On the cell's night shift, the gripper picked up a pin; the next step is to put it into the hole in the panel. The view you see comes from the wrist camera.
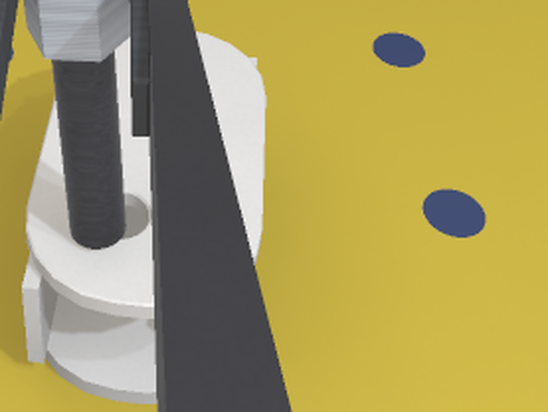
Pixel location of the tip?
(98, 227)
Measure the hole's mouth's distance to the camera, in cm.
20.2 cm
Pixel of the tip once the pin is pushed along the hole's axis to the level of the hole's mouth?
(98, 231)
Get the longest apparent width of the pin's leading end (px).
56 px
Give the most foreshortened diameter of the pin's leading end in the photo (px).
43 px
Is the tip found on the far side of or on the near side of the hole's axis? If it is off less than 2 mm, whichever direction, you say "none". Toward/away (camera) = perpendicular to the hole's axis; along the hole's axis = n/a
Near side
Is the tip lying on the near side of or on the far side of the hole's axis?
Near side
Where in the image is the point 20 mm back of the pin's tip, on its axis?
(90, 146)
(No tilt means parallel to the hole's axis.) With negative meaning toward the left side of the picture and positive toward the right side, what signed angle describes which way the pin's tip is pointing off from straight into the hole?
+3°
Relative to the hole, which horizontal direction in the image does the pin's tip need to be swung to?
Left
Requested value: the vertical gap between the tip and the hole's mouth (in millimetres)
1.1 mm
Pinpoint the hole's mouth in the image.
(119, 213)
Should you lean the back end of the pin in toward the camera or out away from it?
toward
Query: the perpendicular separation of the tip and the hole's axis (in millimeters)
5.6 mm
